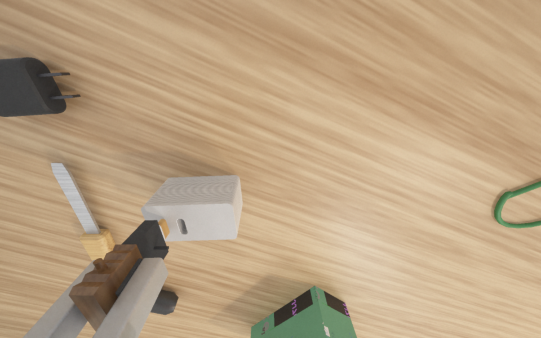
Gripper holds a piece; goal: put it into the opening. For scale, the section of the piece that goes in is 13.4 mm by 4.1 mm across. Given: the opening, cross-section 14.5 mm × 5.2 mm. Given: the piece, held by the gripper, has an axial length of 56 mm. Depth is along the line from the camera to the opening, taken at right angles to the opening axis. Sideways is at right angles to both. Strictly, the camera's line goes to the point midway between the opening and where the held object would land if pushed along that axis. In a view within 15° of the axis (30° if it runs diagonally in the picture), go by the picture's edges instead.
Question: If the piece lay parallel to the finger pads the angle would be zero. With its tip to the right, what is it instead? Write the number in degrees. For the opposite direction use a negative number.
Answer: 3

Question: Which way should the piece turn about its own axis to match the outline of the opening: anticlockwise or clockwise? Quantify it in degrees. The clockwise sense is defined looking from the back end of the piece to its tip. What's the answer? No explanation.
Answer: 1° clockwise
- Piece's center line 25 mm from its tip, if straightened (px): (145, 257)
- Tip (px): (165, 226)
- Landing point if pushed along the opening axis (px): (166, 224)
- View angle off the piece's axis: 49°

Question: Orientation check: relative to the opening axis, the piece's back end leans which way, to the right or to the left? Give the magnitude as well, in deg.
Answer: 4° left

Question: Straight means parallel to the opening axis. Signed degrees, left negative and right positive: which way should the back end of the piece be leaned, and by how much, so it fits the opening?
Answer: +4°
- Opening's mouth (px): (182, 226)
